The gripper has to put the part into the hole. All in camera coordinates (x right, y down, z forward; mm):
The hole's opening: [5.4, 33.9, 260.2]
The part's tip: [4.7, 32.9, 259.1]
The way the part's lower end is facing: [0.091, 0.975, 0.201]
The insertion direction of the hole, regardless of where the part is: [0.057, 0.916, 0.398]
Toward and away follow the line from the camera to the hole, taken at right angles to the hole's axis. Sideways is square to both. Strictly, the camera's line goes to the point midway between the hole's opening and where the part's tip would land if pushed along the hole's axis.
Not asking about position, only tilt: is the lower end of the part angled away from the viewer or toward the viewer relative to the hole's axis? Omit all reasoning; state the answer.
toward
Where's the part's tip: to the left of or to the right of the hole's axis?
left
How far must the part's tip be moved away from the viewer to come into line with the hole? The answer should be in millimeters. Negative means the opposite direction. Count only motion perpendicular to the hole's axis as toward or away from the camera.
1
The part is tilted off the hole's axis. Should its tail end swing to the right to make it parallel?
yes
